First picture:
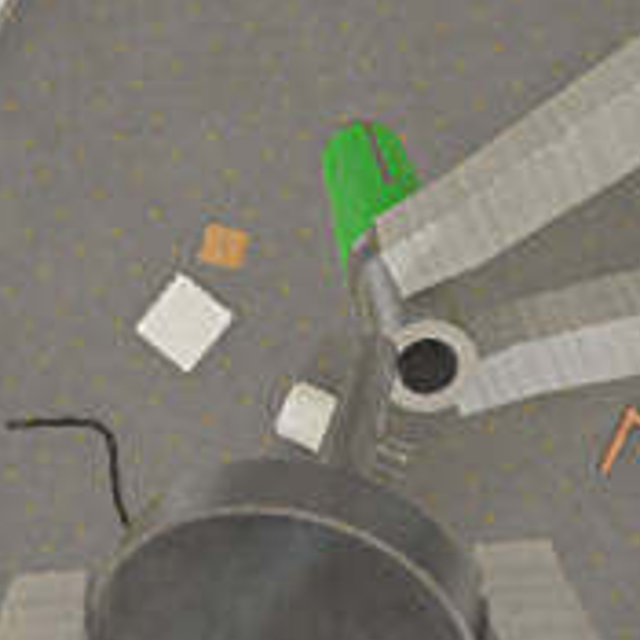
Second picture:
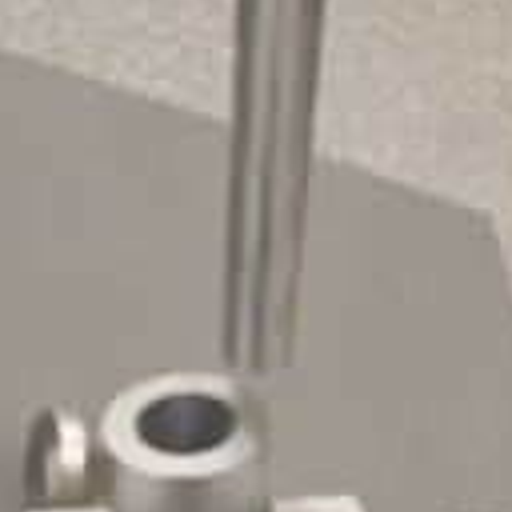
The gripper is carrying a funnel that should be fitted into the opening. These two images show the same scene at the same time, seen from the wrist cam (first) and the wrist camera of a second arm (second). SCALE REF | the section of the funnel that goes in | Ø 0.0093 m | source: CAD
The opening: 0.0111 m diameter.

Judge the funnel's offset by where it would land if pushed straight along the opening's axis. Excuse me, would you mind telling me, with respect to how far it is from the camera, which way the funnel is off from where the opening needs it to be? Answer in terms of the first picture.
Too near the camera
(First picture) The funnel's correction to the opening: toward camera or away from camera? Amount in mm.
Away from camera, 6.6 mm.
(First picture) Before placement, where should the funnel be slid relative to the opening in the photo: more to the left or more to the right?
It should be slid more to the right.
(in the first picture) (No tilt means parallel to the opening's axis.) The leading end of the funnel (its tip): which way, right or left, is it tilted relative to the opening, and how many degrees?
Right, 13°
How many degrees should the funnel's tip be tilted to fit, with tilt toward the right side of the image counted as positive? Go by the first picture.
-13°
